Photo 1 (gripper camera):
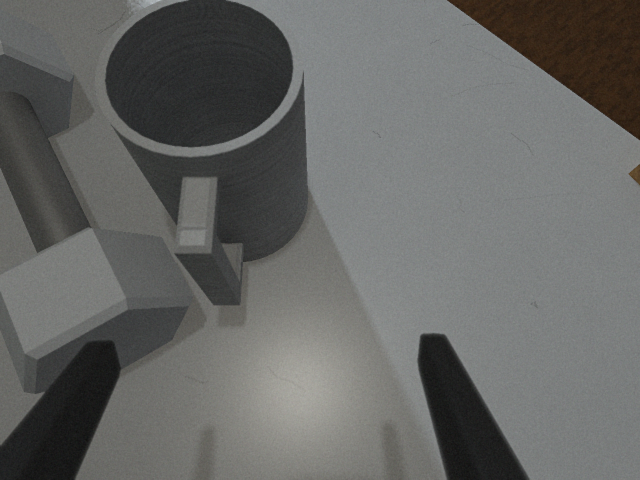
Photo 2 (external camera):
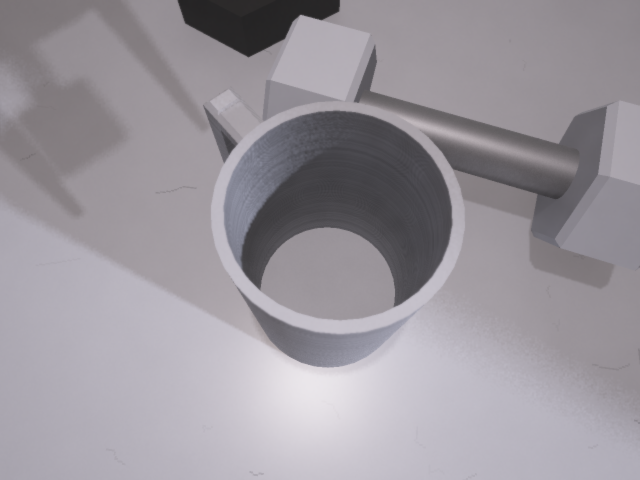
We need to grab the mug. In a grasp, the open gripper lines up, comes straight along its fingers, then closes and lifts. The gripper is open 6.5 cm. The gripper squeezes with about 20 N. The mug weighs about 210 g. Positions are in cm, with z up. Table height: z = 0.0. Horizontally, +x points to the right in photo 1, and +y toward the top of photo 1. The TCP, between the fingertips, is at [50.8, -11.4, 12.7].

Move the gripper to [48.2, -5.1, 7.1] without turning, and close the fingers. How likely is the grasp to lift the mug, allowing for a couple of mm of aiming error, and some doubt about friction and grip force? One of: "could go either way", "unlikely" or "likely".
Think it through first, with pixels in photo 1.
Open fingertips: [131, 206] and [306, 203]
Their height above the table: 7.1 cm
Way in: clear.
The fingers overlap it by 2.9 cm from their tips.
Width at the pads: 1.2 cm
Once gripped, the pads press on it head-on.
Weight: about 210 g
Center of mass: [226, 167]
The pads can hold that.
Answer: likely

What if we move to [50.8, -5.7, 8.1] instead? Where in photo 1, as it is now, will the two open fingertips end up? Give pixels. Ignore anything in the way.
[193, 208] and [380, 205]

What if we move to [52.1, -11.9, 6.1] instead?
[228, 401] and [421, 396]

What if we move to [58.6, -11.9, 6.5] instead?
[424, 400] and [619, 396]

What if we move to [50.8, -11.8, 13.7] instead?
[94, 366] and [430, 358]
